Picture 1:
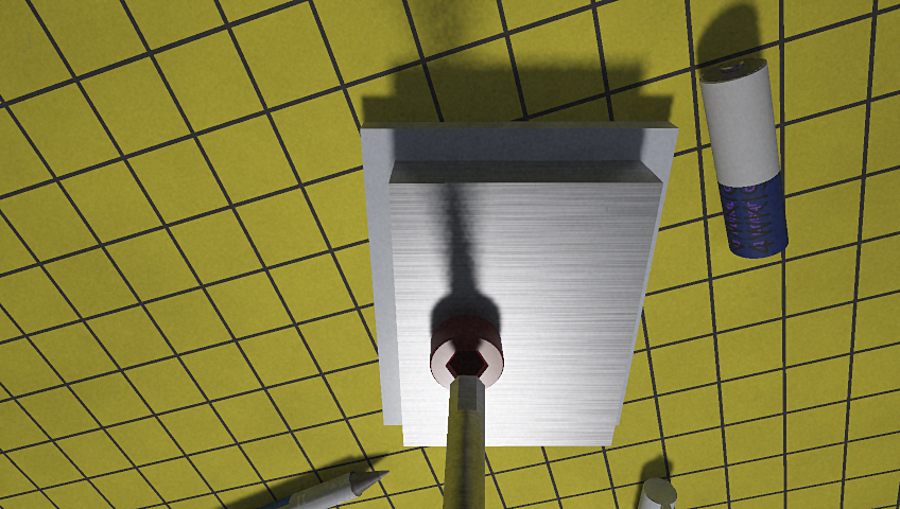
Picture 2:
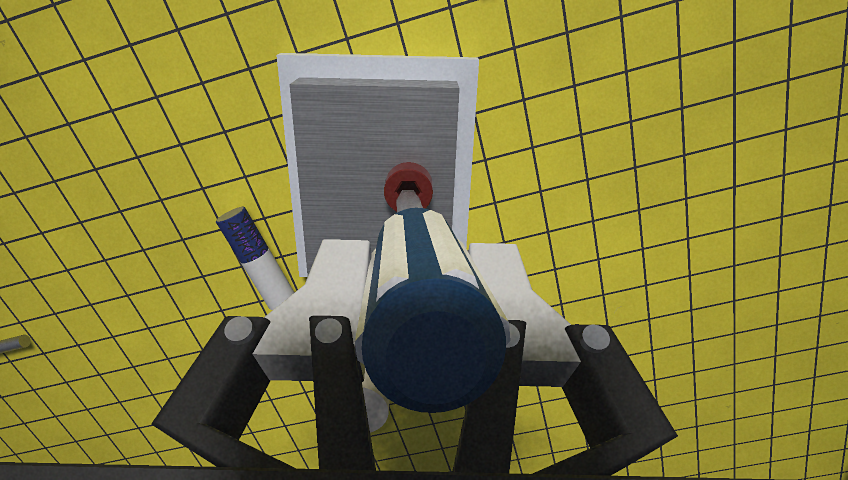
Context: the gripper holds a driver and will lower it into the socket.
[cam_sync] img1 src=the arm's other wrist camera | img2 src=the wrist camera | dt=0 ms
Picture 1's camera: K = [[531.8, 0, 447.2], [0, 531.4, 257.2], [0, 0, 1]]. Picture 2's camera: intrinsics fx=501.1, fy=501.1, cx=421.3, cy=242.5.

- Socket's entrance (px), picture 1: [467, 365]
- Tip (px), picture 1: [467, 382]
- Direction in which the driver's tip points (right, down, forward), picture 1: [0.05, -0.67, 0.74]
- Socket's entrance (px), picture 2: [408, 192]
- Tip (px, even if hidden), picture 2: [407, 199]
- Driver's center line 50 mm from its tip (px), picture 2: [412, 224]
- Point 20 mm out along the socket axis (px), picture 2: [406, 213]
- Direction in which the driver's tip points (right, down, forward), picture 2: [-0.05, -0.23, 0.97]
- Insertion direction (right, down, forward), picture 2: [0.01, -0.45, 0.89]
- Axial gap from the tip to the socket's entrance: 6.6 mm
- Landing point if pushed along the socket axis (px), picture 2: [408, 193]
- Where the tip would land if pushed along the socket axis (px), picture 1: [466, 365]
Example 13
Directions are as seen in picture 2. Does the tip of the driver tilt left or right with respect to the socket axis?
Left
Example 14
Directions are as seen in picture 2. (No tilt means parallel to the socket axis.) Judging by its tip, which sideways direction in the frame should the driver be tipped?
Right
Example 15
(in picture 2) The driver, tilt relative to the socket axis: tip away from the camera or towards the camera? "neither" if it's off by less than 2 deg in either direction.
Away
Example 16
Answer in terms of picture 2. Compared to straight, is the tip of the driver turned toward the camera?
No
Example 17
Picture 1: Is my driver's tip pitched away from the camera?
No.
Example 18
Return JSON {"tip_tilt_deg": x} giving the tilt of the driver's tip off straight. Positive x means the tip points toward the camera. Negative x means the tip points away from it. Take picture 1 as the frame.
{"tip_tilt_deg": 13.5}
